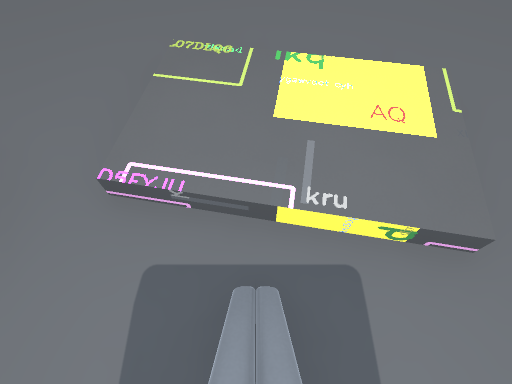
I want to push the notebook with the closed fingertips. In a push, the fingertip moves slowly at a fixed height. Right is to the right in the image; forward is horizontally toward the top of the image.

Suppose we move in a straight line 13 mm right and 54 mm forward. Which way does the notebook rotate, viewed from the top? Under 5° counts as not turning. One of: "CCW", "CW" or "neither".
neither
